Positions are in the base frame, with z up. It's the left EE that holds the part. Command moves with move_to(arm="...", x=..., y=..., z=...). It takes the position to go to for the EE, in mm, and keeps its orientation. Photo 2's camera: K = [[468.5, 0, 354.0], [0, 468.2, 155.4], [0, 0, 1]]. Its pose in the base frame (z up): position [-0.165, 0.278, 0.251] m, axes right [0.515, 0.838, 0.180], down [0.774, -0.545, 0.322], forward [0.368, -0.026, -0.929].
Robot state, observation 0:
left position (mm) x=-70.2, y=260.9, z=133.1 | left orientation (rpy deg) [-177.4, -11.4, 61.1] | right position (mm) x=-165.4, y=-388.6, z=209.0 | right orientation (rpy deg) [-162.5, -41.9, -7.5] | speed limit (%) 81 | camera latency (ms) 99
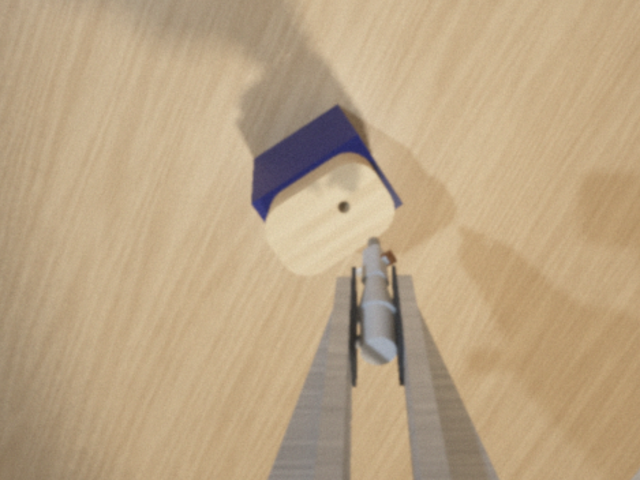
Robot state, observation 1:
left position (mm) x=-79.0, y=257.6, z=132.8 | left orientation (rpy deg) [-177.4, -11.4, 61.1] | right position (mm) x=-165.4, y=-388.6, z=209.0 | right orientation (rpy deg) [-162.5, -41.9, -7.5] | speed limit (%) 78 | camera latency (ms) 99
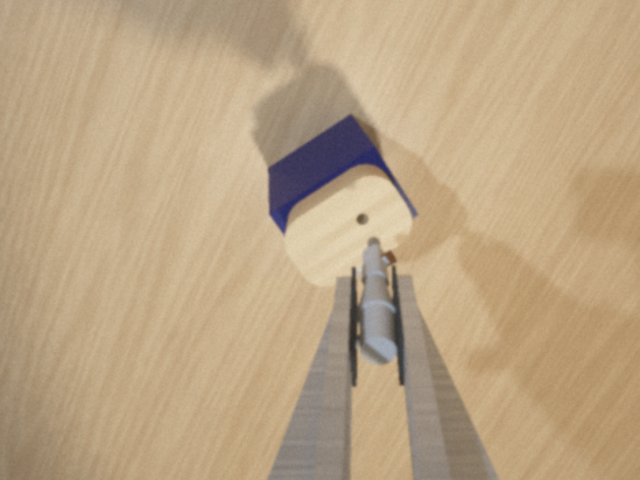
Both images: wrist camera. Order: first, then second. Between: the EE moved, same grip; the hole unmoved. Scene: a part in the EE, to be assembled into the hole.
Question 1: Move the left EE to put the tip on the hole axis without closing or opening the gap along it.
move_to(arm="left", x=-79.9, y=256.6, z=132.6)
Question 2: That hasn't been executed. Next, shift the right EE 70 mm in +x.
move_to(arm="right", x=-95.4, y=-388.6, z=209.0)
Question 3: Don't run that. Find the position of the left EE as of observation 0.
x=-70.2, y=260.9, z=133.1
